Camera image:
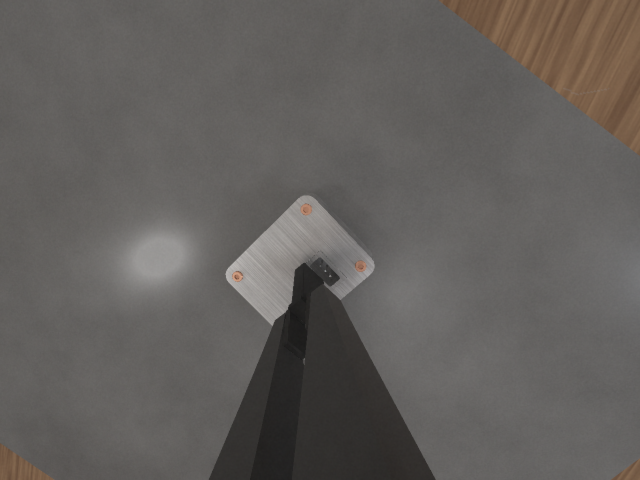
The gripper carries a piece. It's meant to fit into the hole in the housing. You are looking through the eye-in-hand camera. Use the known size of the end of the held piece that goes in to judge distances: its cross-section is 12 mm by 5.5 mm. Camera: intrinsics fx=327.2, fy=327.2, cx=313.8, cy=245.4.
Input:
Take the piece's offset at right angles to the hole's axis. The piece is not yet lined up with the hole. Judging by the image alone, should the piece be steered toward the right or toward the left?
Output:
Toward the right

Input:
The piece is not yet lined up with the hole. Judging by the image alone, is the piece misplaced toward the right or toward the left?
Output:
Toward the left

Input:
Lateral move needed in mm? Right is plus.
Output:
5.6 mm

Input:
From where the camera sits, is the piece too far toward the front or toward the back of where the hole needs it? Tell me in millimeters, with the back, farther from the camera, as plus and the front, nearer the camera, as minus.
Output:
+2.0 mm

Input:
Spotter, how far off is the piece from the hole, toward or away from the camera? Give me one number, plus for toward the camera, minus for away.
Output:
-2.0 mm

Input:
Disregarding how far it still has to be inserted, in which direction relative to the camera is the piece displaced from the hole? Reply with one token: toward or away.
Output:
away

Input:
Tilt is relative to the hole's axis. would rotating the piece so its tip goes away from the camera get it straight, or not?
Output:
yes

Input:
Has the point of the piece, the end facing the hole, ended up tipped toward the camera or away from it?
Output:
Toward the camera

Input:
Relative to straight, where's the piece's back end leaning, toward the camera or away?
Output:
It's leaning away from the camera.

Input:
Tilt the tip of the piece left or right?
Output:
Right
